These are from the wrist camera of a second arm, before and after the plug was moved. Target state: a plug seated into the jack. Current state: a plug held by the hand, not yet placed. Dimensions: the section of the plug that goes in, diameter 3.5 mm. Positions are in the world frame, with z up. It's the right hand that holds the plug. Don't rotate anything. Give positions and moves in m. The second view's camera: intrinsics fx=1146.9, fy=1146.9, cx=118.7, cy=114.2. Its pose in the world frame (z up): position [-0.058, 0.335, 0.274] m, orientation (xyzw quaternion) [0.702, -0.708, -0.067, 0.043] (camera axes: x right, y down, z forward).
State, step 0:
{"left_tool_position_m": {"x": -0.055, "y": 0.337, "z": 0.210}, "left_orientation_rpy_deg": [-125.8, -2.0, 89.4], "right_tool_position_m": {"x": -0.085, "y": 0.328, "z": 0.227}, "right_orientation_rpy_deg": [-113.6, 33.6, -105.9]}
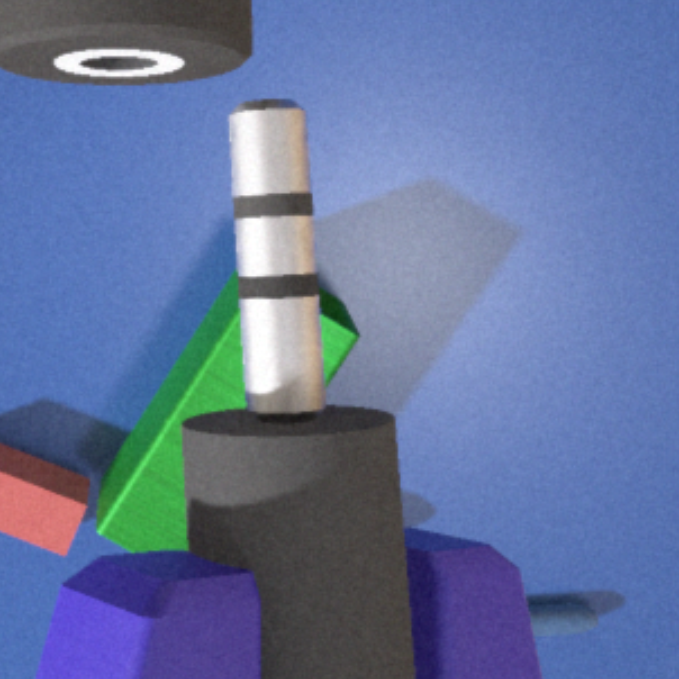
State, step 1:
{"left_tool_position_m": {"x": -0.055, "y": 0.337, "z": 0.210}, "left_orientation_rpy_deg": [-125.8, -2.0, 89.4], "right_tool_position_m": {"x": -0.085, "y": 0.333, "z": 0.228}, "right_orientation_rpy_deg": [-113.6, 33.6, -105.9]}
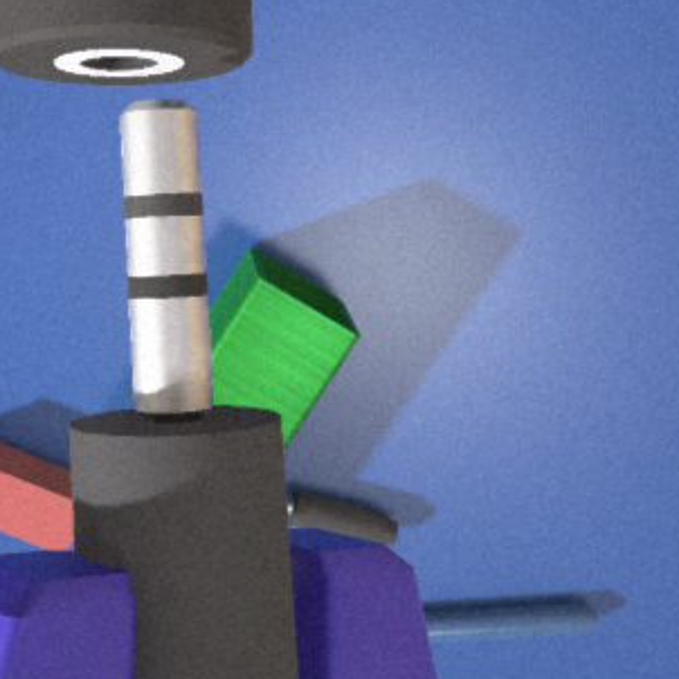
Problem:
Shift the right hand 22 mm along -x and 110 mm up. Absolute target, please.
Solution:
{"x": -0.107, "y": 0.333, "z": 0.338}
